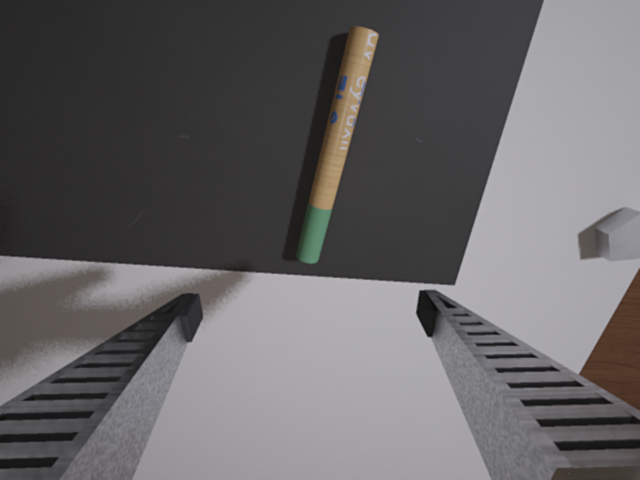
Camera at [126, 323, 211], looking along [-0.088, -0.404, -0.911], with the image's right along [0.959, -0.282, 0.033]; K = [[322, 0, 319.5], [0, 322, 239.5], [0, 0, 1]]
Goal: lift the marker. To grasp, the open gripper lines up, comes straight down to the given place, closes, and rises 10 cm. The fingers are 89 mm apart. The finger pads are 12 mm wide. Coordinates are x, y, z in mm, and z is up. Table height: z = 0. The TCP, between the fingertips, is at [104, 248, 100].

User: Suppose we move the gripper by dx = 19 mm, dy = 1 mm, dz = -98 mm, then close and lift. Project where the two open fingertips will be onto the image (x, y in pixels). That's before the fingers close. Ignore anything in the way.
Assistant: [270, 210] and [400, 209]

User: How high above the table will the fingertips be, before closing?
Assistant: 3 mm

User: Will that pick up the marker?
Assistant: Yes
